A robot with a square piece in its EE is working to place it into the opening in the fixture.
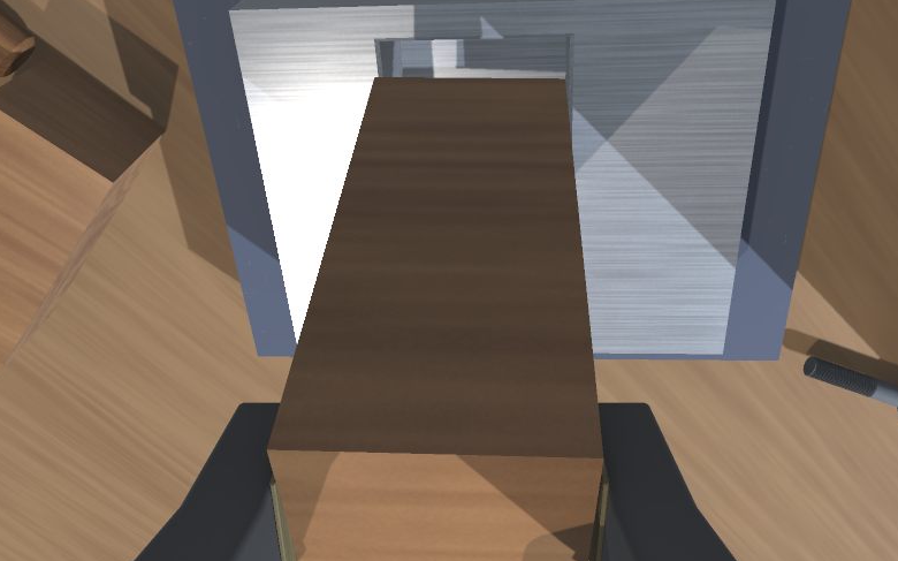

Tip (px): (470, 159)
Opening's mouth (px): (477, 130)
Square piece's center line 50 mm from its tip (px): (459, 303)
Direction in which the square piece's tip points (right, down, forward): [0.04, -0.65, 0.76]
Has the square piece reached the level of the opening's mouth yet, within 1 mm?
No
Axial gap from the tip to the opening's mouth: 19 mm
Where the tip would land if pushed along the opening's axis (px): (476, 128)
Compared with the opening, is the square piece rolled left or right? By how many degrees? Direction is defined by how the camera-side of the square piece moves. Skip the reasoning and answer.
Right, 2 degrees
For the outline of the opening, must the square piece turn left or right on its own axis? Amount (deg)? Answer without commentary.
Left, 2 degrees
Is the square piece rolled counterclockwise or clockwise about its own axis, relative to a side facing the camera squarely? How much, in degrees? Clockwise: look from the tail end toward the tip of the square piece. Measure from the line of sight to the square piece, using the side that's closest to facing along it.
Counterclockwise, 5 degrees
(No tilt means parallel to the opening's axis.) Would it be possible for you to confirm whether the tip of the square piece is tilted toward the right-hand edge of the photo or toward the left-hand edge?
It is tilted toward the left-hand edge.
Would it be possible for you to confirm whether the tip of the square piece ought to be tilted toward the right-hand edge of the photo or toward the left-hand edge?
It ought to be tilted toward the right-hand edge.
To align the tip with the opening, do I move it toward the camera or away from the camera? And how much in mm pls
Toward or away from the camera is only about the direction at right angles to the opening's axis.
0 mm
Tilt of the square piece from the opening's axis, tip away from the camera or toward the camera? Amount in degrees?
Toward, 7 degrees
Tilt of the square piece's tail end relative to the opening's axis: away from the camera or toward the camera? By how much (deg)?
Away, 7 degrees
